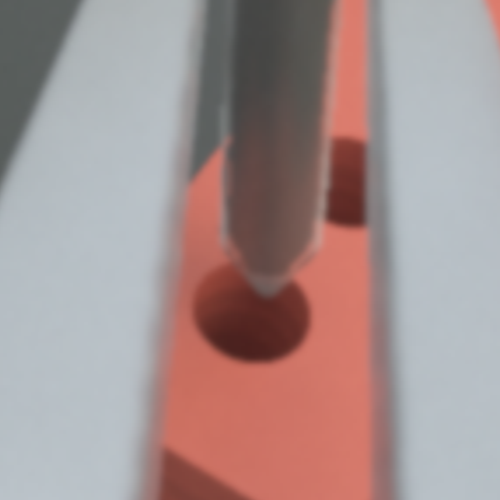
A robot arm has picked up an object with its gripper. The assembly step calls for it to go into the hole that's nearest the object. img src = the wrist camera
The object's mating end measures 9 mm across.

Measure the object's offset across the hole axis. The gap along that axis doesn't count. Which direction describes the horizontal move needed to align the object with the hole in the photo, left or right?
Left
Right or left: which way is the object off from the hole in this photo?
It's off to the right.
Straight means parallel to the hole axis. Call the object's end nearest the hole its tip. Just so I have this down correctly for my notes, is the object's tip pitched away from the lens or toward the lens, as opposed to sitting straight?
Away
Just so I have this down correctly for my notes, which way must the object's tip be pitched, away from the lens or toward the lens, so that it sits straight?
Toward
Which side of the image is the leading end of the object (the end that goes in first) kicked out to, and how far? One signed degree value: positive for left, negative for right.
-7°
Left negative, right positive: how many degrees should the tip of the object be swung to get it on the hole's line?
-7°
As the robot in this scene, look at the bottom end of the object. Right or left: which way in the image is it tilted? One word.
right
